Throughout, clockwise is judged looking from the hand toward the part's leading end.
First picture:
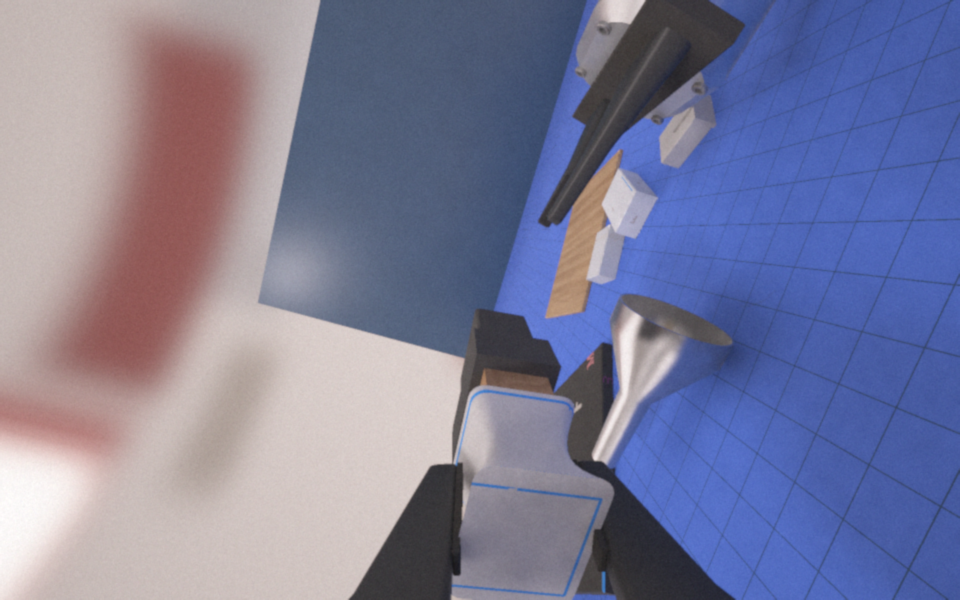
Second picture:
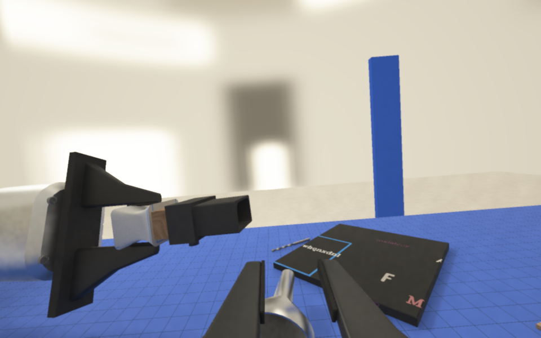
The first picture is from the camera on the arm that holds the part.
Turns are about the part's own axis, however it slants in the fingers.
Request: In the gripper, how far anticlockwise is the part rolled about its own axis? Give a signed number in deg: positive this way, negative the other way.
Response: -12
